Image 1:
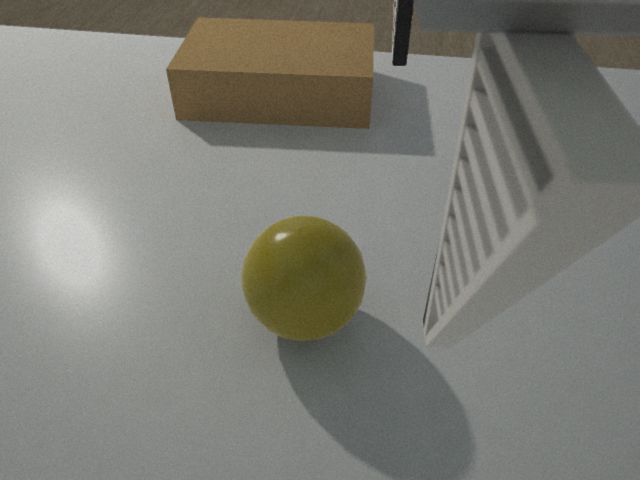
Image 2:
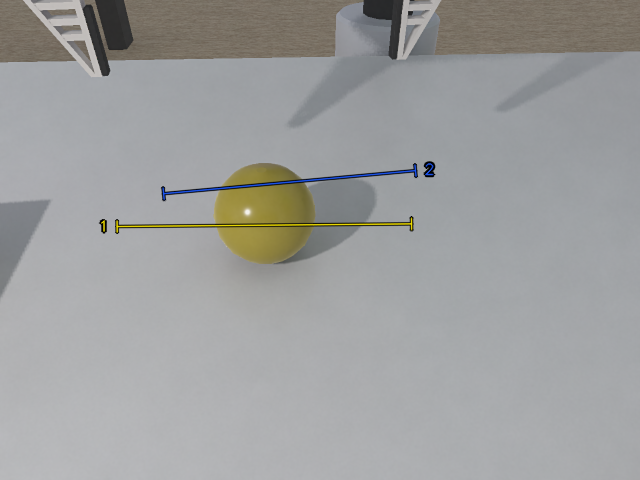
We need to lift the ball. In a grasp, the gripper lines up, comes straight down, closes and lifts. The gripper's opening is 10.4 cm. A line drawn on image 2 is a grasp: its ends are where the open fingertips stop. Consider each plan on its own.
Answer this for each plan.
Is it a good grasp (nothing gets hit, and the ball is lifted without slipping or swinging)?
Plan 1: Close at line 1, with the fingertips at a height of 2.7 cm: No.
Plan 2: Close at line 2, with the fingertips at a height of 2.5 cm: No.
